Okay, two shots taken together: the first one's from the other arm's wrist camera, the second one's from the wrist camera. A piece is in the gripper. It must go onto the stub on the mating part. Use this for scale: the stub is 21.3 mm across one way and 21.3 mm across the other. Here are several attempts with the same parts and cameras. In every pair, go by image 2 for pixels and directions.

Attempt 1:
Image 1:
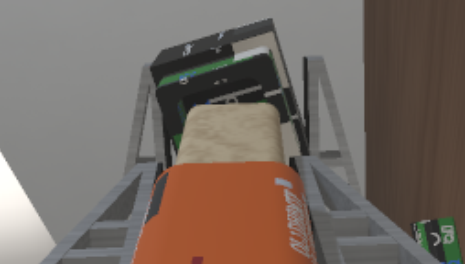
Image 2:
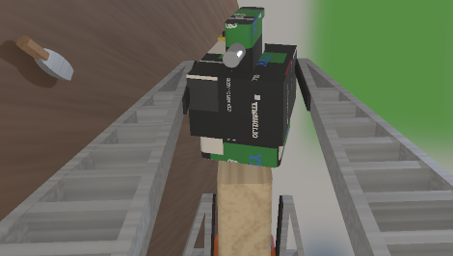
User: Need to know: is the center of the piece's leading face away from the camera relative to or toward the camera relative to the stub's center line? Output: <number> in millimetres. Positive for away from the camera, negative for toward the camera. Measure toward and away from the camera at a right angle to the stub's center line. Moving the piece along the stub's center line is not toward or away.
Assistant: +1.1
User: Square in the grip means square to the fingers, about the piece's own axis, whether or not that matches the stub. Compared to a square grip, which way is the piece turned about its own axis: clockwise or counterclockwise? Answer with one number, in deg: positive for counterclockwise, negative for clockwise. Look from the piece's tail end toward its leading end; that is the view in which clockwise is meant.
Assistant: -14
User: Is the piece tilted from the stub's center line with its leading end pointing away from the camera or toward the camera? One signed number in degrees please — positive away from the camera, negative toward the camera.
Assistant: +2
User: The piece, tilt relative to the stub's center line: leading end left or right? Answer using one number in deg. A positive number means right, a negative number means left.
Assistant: +1
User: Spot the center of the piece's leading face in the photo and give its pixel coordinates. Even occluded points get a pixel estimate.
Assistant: (248, 140)

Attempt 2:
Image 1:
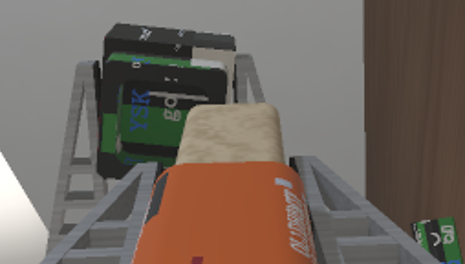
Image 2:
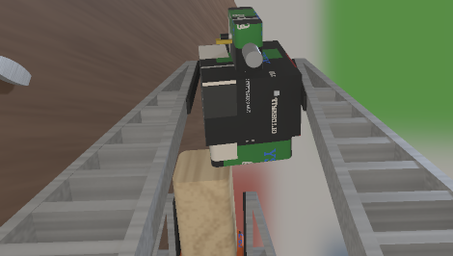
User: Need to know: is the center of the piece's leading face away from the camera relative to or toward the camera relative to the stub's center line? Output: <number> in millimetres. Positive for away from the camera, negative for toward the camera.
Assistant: +1.8
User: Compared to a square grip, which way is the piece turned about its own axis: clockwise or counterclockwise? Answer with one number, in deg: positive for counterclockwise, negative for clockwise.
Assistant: +8
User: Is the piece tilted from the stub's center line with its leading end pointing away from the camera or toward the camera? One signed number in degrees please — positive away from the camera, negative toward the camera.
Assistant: +3
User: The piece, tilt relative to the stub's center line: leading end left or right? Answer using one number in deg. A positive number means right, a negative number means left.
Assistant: -2
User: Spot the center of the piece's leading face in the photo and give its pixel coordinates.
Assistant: (246, 140)

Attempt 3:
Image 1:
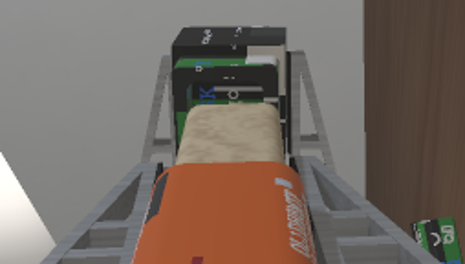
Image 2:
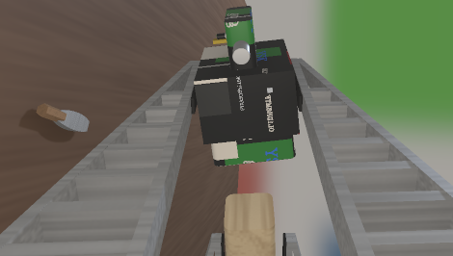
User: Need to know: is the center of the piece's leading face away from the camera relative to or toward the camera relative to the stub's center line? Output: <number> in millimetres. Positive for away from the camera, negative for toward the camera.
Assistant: -5.2
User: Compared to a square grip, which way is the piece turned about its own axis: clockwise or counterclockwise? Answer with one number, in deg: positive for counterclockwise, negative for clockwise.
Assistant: 0
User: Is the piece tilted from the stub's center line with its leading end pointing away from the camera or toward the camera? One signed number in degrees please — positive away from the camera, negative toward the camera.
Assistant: -2
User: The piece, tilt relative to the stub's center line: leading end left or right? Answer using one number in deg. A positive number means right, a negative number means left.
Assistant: +4
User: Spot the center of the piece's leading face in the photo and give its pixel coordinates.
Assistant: (254, 140)

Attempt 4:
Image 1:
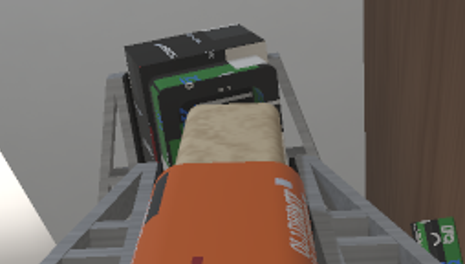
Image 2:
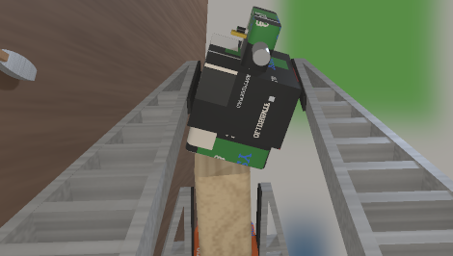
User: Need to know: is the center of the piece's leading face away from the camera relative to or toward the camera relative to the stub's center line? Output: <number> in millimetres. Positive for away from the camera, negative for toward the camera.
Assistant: +0.1
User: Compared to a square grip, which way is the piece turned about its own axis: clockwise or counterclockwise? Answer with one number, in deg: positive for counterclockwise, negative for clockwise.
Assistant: 0
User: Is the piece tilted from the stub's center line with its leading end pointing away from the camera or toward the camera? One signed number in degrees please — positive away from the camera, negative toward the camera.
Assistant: -1
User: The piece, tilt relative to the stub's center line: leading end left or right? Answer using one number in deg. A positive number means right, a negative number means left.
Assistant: -18
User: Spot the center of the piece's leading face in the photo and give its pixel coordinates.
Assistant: (226, 138)

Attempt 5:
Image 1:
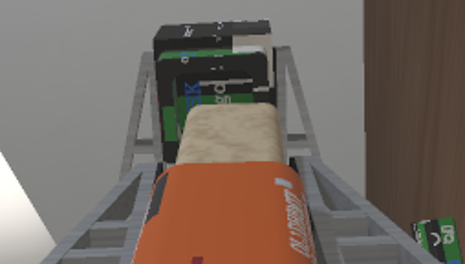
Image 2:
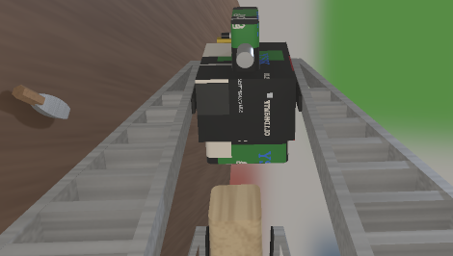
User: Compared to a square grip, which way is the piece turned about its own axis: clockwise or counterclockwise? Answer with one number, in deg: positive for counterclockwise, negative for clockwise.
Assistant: -1
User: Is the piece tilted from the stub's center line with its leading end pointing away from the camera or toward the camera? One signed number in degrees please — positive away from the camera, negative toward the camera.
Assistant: +2
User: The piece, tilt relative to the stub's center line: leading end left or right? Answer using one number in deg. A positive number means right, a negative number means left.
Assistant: 0
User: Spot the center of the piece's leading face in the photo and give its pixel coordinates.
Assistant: (247, 140)

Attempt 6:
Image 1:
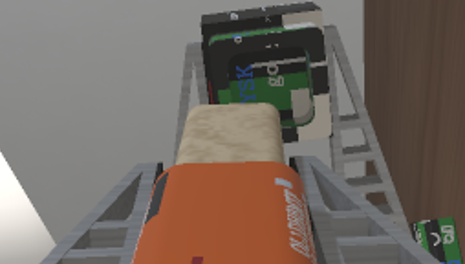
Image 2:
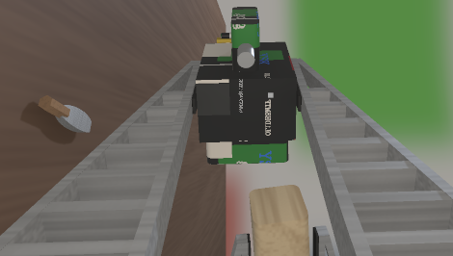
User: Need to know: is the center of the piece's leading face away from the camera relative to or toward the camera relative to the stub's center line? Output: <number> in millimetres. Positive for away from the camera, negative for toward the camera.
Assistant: +5.2
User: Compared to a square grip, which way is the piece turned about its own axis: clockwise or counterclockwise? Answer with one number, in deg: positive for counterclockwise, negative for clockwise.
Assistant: 0
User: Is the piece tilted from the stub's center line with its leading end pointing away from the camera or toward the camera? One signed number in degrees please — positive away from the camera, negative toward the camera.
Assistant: +4
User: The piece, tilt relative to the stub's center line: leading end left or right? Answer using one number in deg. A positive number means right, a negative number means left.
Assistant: -3
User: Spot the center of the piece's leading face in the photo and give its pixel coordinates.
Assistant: (247, 140)
